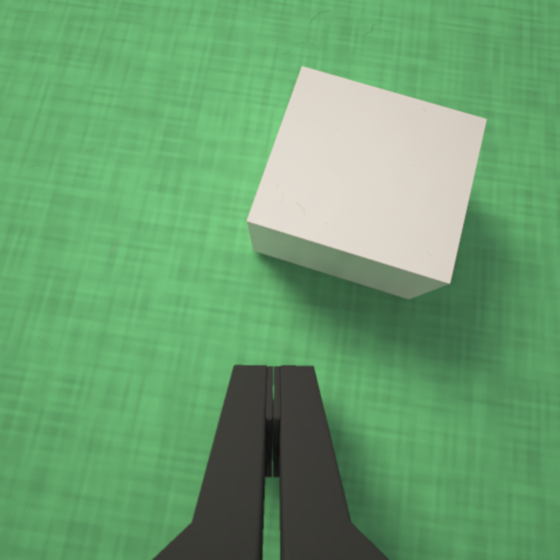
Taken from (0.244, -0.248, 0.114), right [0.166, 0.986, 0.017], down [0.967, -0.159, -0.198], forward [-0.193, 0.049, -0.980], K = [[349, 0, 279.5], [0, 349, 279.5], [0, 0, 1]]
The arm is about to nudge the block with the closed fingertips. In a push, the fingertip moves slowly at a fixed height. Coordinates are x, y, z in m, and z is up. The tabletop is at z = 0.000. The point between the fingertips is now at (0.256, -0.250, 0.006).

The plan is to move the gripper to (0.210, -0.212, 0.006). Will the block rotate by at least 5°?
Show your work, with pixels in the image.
The push goes from (273, 392) to (366, 227).
In the image, it goes mostly up.
The center of mass is at (359, 190). Projected to the push's height, it's at (353, 201).
The push's line passes right of the center of mass.
Pushing up, right of the center of mass, turns it counterclockwise.
Answer: Yes
